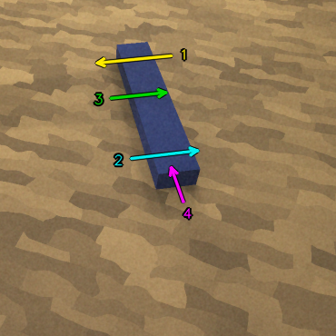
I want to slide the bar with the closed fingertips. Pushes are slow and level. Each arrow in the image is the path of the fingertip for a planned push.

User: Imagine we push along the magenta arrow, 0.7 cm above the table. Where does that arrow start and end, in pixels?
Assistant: From (183, 201) to (171, 167)

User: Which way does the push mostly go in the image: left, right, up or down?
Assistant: up

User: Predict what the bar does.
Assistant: It slides along with almost no turn.
